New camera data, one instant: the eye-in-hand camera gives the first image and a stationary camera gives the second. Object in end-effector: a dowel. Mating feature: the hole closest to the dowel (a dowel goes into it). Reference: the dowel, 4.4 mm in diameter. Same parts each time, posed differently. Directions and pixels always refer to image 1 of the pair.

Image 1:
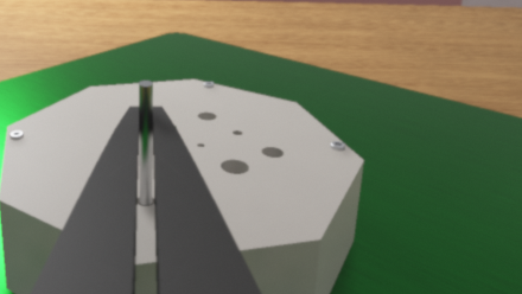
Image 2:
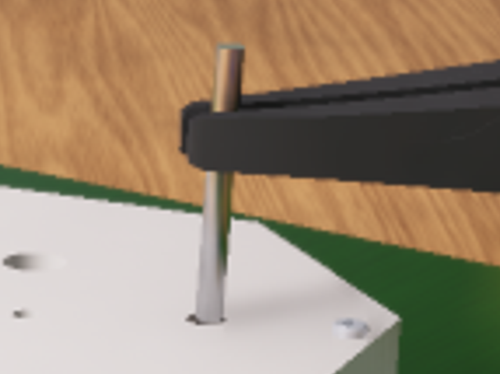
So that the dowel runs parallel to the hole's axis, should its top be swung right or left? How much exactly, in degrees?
0.0°

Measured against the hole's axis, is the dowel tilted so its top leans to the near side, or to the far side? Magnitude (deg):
2.1° to the near side

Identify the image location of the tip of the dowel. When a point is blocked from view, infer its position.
(145, 201)

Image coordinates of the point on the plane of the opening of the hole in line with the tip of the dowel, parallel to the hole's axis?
(145, 201)

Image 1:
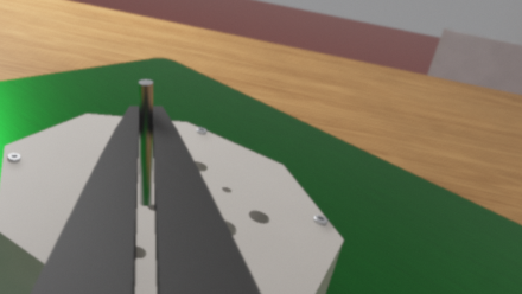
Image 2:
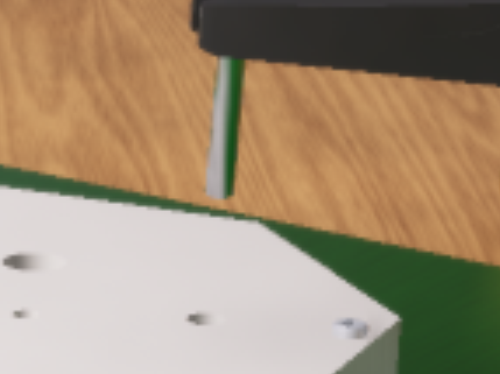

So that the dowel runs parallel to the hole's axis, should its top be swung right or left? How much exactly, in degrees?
10.5° right

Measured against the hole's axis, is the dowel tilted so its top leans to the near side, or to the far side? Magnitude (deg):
1.5° to the near side

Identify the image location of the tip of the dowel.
(145, 202)

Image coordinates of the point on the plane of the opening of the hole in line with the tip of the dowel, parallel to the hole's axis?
(134, 254)
